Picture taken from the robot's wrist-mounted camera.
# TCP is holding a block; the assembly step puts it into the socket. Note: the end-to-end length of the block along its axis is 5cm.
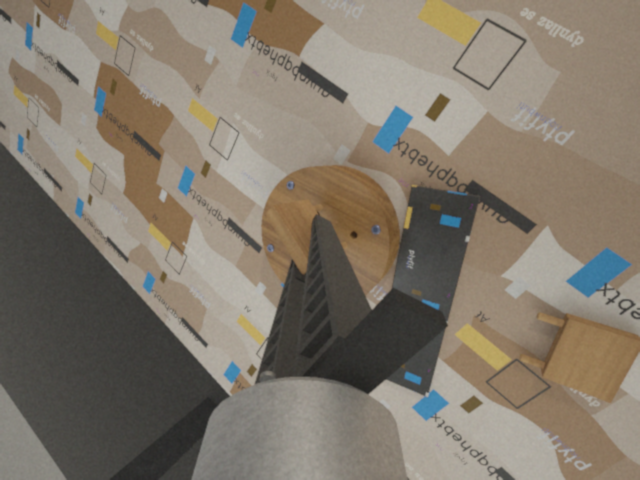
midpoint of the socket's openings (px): (334, 224)
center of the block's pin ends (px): (332, 226)
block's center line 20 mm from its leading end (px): (316, 231)
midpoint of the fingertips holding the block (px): (312, 233)
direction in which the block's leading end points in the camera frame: [0.56, -0.20, 0.81]
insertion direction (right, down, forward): [0.46, -0.22, 0.86]
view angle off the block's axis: 33°
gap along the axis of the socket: 3 mm
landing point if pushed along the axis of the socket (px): (334, 225)

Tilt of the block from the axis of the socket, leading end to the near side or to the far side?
near side

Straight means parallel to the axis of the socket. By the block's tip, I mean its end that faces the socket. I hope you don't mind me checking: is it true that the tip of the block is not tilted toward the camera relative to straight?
No

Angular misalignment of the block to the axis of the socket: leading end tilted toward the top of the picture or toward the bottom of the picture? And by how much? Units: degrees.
3° down

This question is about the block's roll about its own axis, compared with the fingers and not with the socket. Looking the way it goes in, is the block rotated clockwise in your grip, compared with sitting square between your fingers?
Yes

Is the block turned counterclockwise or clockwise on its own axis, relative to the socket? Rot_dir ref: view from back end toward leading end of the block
clockwise

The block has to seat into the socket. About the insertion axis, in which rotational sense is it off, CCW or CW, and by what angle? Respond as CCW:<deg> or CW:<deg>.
CW:28

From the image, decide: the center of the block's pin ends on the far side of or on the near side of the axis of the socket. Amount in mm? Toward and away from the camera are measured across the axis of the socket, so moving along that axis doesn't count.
0 mm
